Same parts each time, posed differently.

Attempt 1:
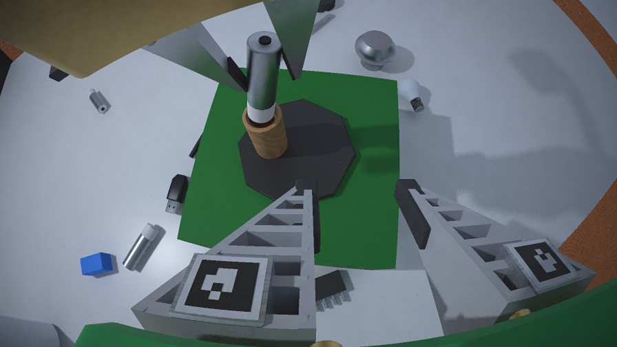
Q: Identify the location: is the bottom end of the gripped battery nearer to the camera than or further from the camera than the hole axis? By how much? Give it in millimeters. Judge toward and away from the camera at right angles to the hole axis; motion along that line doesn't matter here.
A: 0.2 mm further

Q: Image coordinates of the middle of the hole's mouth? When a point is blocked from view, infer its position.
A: (261, 114)

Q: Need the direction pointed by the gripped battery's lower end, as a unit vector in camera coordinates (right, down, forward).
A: [-0.17, 0.37, 0.91]

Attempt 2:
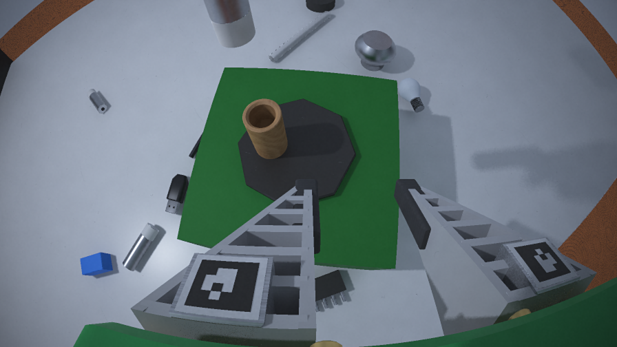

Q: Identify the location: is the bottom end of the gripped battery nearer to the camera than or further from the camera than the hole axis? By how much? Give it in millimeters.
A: 0.0 mm

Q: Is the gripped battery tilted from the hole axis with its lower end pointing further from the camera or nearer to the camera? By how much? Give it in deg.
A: 0 deg

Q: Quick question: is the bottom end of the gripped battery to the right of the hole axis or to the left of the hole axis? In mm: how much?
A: 0.0 mm

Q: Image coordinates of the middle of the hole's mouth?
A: (261, 114)

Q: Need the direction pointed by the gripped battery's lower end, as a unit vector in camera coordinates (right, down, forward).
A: [0.03, 0.34, 0.94]

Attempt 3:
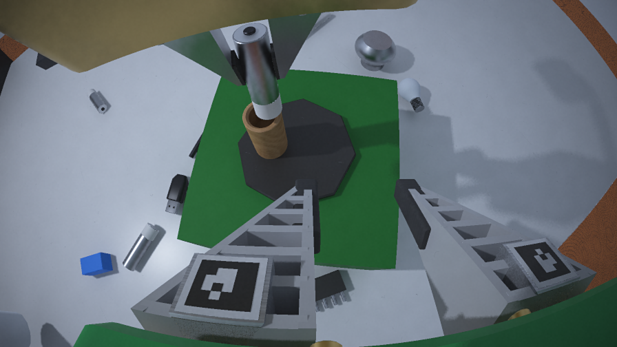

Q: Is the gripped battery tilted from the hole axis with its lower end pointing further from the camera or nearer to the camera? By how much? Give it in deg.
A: 6 deg nearer

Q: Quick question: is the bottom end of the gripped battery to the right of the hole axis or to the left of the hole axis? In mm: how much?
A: 4.4 mm right

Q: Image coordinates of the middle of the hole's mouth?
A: (261, 114)

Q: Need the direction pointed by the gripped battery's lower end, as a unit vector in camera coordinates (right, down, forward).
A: [0.04, 0.43, 0.90]

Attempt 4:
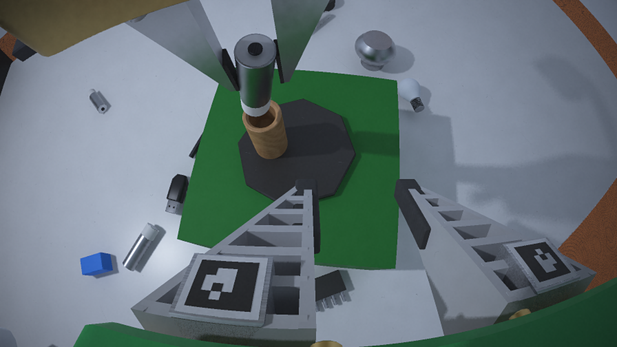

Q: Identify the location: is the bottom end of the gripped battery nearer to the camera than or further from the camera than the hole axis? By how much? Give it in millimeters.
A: 1.4 mm nearer

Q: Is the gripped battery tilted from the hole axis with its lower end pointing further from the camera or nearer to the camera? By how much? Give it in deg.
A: 16 deg further

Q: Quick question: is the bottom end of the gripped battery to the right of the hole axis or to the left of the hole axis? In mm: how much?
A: 1.0 mm left

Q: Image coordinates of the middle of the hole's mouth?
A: (261, 114)

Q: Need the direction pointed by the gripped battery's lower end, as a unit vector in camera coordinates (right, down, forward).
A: [-0.17, 0.12, 0.98]
